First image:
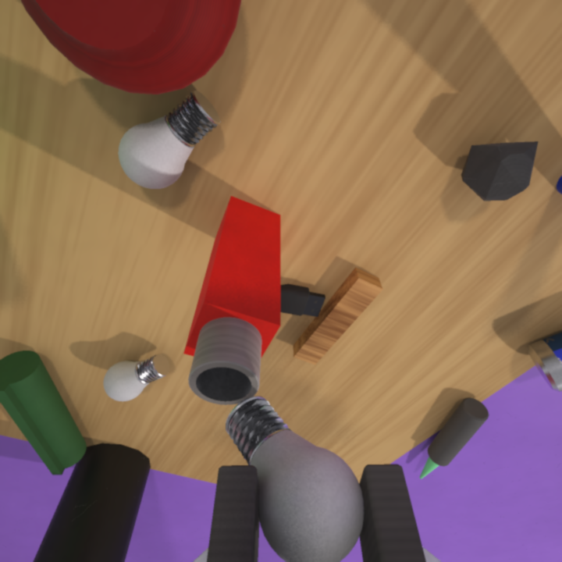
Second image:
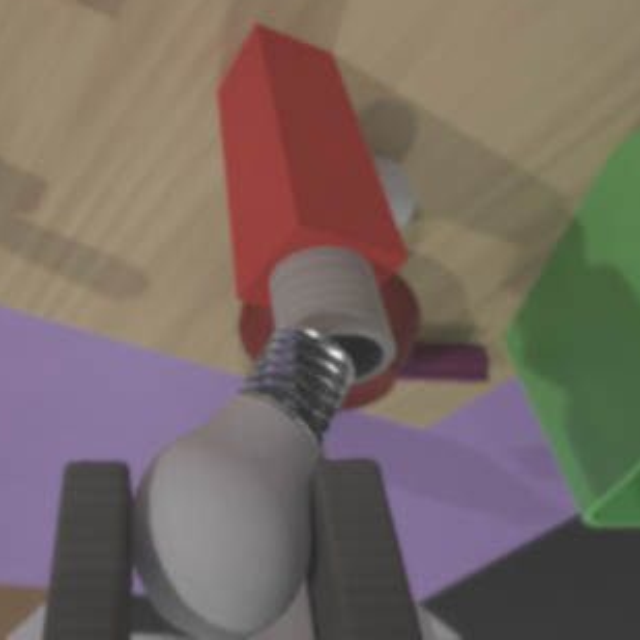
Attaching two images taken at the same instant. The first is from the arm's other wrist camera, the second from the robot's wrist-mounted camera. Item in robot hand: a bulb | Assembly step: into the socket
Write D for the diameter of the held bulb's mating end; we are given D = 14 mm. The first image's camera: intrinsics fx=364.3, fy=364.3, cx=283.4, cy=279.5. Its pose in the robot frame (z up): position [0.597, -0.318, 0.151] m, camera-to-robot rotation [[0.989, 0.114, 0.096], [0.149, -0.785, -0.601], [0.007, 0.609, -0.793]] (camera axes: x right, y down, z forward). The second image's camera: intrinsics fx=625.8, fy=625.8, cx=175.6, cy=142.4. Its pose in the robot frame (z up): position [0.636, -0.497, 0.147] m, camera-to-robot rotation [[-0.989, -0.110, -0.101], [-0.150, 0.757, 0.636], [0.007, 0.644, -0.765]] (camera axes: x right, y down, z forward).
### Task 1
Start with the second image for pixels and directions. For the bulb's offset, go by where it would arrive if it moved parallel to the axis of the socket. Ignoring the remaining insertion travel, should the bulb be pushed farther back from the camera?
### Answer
Yes.

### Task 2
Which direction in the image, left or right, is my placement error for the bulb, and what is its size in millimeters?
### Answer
Left, 4 mm

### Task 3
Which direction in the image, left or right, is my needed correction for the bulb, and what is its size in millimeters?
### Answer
Right, 4 mm

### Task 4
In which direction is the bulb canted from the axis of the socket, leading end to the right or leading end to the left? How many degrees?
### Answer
right, 34°

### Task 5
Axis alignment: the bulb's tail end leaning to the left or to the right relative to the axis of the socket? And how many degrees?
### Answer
left, 34°
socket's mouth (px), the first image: (223, 385)
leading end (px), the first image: (246, 414)
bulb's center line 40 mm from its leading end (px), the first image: (343, 548)
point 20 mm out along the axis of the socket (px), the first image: (213, 456)
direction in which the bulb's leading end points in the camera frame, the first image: [-0.57, -0.44, 0.70]
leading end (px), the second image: (314, 352)
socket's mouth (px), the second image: (338, 359)
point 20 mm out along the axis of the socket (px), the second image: (366, 482)
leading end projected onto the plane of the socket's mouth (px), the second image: (310, 332)
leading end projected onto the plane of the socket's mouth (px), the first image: (247, 402)
